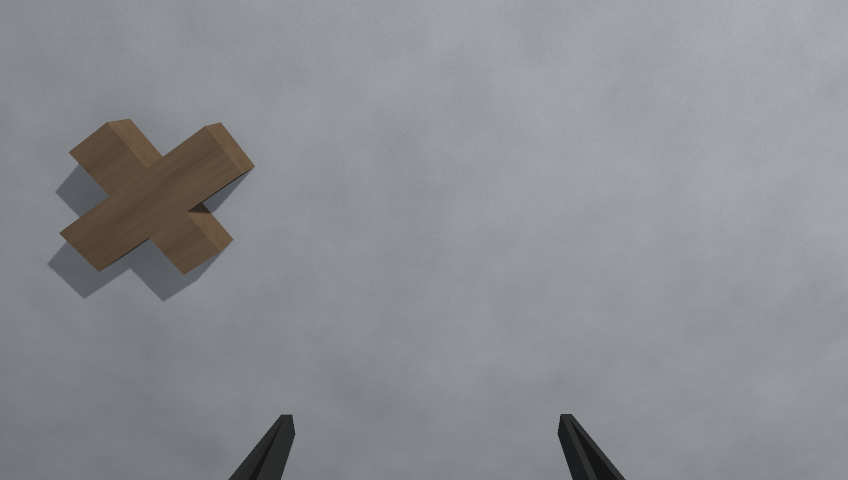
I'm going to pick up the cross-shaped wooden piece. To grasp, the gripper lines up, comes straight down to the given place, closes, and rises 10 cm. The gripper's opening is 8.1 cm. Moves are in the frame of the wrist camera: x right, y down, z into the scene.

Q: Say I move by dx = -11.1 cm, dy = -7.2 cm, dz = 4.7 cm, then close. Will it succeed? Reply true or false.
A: true
